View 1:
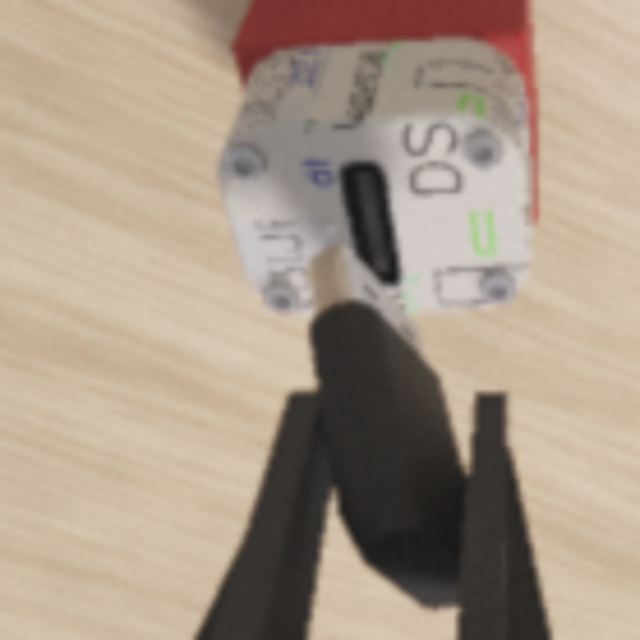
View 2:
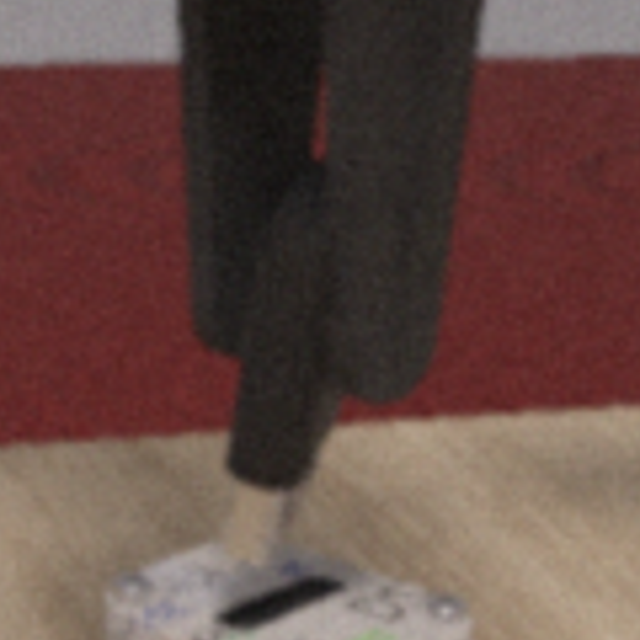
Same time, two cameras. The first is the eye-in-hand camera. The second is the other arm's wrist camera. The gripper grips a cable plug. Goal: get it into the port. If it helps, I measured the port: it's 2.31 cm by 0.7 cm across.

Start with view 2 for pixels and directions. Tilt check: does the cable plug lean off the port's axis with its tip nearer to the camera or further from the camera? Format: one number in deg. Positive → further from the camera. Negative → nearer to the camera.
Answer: +14.1

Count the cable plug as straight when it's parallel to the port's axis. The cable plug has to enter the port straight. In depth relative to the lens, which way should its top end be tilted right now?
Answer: Away from the lens

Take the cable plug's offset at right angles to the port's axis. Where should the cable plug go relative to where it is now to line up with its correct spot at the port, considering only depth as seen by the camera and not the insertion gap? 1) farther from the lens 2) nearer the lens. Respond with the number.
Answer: 1

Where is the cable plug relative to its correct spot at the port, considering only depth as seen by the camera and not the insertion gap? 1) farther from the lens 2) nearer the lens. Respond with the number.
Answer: 2

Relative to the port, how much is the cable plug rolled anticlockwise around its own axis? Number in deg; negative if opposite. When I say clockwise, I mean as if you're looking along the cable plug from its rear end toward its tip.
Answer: +23.3

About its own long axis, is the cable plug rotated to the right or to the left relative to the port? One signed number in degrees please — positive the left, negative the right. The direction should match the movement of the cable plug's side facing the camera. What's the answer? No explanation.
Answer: -23.3

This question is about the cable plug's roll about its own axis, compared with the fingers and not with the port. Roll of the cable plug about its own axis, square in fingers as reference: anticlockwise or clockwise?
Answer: Anticlockwise

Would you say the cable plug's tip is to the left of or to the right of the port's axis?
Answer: Left

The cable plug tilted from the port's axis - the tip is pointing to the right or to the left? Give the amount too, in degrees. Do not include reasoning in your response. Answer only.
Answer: 6.6° left
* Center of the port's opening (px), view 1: [372, 227]
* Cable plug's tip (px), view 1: [363, 297]
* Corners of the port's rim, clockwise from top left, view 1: [335, 162], [383, 160], [405, 286], [361, 288]
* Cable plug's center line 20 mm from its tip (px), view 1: [385, 398]
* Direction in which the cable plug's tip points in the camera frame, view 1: [-0.24, -0.71, 0.66]
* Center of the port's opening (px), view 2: [281, 602]
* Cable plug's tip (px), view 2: [268, 516]
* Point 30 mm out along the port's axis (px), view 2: [291, 390]
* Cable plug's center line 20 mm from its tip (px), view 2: [292, 389]
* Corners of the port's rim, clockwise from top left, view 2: [205, 618], [314, 572], [353, 586], [245, 634]
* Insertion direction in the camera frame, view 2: [-0.03, 0.92, 0.39]
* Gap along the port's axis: 13.2 mm
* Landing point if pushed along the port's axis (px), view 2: [264, 608]
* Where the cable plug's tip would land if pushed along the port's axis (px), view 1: [373, 244]

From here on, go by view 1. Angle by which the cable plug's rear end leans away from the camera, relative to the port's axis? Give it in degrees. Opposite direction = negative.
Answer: +2.2

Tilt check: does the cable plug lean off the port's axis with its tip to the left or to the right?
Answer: Left

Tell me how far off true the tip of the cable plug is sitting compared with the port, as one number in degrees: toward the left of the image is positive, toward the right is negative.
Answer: 15.4°
